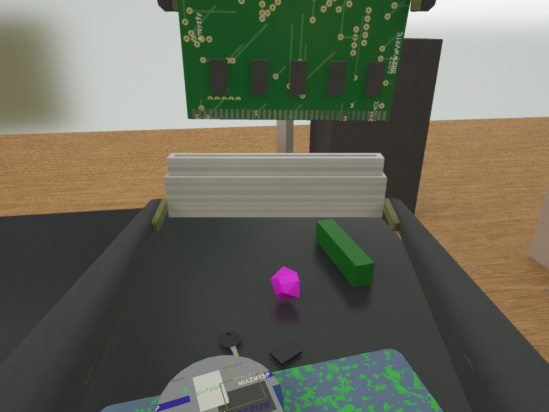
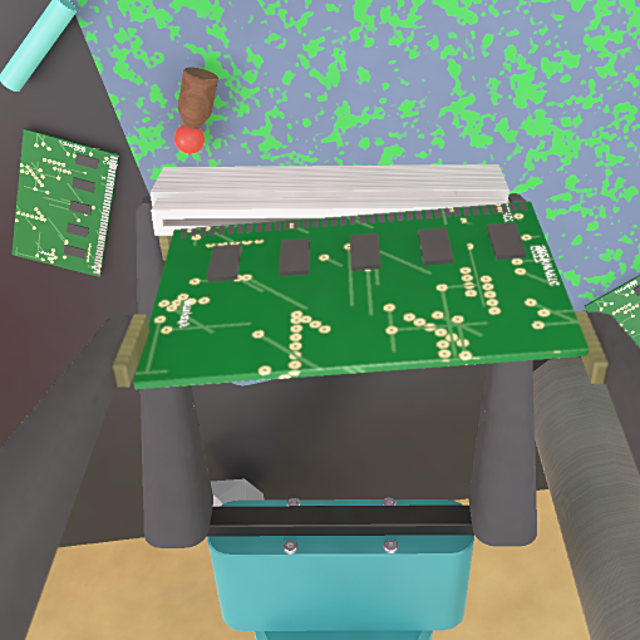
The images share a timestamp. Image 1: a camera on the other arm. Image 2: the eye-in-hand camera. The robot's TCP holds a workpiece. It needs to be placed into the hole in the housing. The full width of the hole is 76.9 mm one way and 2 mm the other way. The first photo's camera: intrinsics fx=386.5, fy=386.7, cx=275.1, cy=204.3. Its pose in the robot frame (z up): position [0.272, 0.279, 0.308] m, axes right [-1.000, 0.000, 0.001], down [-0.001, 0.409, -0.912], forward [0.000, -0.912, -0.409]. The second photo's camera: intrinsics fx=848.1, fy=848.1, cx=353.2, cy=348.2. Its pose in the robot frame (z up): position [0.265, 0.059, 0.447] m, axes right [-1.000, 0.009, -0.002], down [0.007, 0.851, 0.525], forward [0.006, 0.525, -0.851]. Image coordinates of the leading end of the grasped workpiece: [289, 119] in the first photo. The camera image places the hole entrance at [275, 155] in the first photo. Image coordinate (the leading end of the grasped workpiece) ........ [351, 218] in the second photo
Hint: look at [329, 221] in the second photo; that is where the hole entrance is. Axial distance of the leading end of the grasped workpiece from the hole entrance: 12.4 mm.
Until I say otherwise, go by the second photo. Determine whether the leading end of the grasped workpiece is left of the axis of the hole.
no

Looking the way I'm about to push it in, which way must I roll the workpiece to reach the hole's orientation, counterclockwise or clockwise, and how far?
Clockwise, 4°.

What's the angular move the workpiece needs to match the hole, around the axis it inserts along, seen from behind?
4 degrees clockwise

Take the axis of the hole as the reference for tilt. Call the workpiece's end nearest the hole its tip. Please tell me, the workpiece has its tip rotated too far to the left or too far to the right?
Too far to the left.

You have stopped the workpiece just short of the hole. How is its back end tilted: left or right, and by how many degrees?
Right, 2°

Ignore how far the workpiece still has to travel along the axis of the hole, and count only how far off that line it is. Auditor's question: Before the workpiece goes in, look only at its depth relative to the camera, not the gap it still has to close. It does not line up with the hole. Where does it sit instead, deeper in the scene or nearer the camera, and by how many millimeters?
Nearer the camera, 6.5 mm

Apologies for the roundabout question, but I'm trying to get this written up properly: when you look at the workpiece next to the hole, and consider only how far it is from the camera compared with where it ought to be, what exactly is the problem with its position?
It's too close to the camera

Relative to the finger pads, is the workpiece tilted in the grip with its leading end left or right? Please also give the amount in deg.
2° left

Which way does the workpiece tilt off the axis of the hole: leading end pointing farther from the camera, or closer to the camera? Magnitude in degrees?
6° closer

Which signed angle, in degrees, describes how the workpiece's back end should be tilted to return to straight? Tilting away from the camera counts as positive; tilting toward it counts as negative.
-6°

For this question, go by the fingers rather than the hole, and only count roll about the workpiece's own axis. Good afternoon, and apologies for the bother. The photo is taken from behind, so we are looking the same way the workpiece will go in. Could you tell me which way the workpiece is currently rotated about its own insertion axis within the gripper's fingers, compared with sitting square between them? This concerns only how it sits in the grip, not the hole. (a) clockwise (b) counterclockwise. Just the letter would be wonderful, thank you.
b

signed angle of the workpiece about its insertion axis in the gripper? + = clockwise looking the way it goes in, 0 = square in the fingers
-4°
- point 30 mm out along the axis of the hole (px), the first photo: [275, 72]
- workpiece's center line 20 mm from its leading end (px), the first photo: [292, 64]
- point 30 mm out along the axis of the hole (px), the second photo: [324, 282]
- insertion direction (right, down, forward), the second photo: [0.00, -0.53, 0.85]
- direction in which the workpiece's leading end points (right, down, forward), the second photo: [-0.03, -0.62, 0.78]
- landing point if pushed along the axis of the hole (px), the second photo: [352, 196]
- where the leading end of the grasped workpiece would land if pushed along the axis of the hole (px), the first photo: [289, 150]

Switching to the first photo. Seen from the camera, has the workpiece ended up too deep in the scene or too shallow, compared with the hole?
Too deep

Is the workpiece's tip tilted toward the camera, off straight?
No.

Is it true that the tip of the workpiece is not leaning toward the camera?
Yes

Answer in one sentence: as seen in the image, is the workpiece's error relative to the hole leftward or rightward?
Its error is rightward.
